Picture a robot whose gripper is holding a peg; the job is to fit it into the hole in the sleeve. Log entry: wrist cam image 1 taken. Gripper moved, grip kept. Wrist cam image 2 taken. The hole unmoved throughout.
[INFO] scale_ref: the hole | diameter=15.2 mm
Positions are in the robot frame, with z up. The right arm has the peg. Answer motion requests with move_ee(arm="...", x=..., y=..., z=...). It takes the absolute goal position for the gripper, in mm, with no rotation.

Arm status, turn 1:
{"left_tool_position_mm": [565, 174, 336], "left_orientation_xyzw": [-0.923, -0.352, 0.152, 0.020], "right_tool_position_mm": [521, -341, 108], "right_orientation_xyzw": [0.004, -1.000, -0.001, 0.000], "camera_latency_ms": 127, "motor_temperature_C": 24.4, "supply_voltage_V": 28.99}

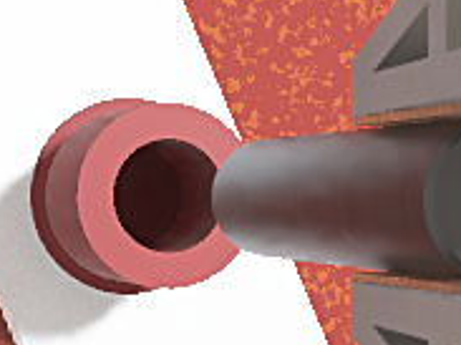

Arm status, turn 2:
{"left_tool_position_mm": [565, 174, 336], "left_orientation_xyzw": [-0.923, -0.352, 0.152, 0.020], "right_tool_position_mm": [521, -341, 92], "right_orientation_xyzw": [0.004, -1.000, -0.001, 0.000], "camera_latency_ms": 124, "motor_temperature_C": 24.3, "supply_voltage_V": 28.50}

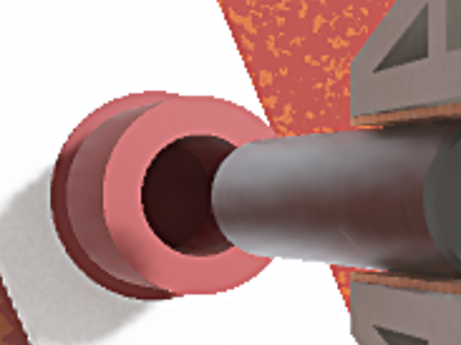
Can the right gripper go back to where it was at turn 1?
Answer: move_ee(arm="right", x=521, y=-341, z=108)

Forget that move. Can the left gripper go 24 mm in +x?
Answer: move_ee(arm="left", x=589, y=174, z=336)
